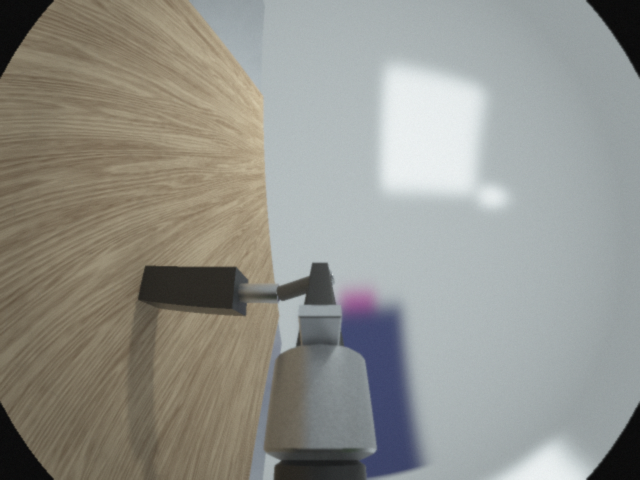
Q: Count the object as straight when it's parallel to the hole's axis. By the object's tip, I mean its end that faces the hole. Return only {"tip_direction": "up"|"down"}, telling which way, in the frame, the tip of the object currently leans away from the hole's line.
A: {"tip_direction": "down"}

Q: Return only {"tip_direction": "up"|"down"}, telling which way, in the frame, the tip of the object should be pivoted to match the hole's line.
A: {"tip_direction": "up"}

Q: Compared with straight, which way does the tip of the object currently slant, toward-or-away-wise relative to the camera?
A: Away from the camera
